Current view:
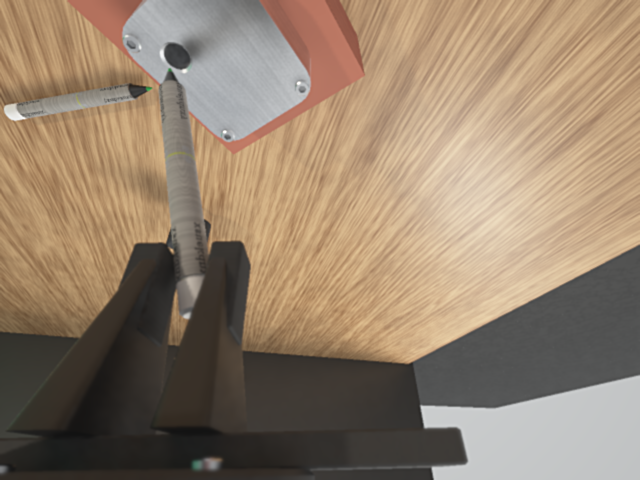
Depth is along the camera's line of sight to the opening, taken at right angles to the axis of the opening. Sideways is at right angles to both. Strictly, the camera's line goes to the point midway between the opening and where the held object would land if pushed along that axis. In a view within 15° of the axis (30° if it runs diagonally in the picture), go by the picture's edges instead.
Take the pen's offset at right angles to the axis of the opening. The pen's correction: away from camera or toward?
Toward the camera.
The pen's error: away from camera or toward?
Away from the camera.
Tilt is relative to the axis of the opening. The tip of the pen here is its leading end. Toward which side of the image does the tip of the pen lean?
Left
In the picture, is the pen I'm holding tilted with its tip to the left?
Yes
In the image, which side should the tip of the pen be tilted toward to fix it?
Right
